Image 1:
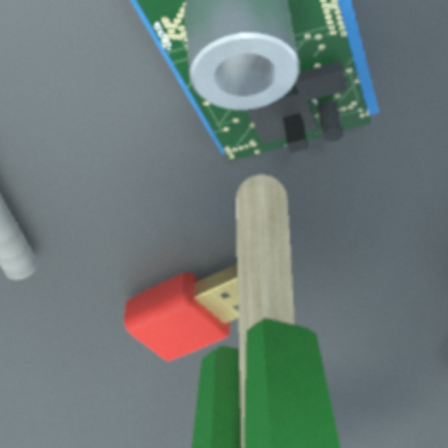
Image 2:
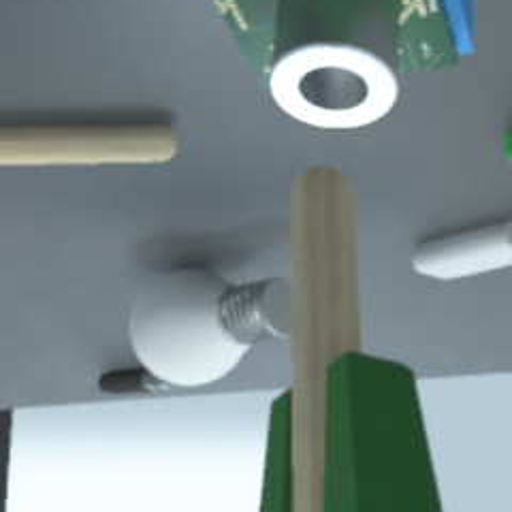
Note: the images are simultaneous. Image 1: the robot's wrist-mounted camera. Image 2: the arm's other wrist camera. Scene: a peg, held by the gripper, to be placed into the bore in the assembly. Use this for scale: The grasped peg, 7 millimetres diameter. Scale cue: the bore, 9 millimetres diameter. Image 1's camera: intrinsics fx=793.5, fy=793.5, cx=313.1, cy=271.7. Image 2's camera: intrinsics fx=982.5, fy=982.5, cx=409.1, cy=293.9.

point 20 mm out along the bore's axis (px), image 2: [323, 230]
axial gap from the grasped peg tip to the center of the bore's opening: 15.0 mm
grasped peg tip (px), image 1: [260, 179]
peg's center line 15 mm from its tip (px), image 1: [264, 275]
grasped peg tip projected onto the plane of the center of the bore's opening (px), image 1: [248, 95]
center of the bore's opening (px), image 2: [333, 89]
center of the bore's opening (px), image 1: [245, 75]
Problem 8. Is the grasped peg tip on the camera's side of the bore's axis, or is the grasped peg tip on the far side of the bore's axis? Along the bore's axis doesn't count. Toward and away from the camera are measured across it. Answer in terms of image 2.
camera's side
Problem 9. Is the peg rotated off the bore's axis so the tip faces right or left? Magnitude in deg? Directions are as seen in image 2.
4.8 degrees left
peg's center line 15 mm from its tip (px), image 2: [325, 291]
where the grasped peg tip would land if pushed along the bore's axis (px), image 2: [329, 65]
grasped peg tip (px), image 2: [321, 171]
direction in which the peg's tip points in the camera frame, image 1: [-0.06, -0.89, 0.45]
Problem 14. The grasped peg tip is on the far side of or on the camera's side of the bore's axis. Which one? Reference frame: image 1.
far side
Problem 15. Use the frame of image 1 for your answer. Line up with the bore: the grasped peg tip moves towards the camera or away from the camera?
towards
